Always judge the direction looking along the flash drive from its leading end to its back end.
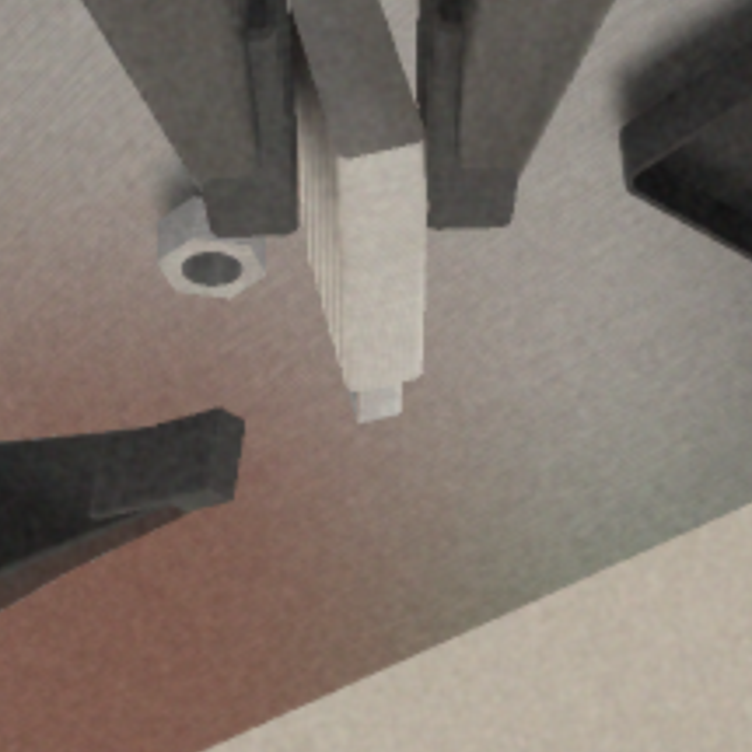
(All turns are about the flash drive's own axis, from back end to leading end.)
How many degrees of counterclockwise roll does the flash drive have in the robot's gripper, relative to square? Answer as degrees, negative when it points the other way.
-13
